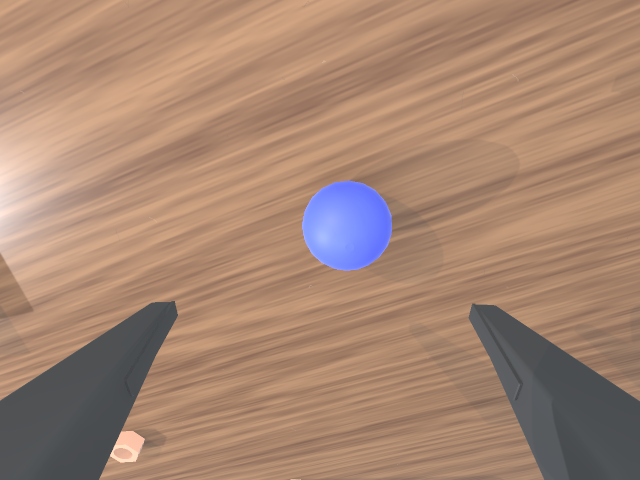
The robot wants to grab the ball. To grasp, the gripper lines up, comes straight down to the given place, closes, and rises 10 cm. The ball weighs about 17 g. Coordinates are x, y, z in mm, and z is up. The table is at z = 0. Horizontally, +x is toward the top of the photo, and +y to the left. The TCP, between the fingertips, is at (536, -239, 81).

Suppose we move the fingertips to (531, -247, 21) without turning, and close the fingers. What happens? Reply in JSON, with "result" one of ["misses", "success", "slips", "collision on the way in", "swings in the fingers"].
{"result": "success"}
